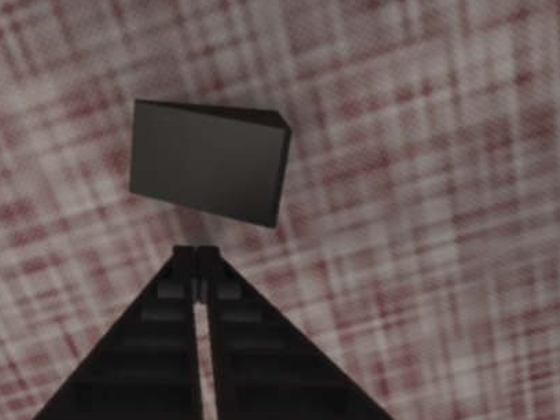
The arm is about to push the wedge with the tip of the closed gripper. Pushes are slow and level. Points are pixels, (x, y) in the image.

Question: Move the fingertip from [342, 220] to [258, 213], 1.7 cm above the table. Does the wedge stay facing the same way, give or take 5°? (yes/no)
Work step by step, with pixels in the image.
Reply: In the image, it goes mostly left.
The center of mass is at [221, 160]. Projected to the push's height, it's at [223, 170].
The push's line passes below the center of mass.
Pushing left, below the center of mass, turns it clockwise.
Answer: no
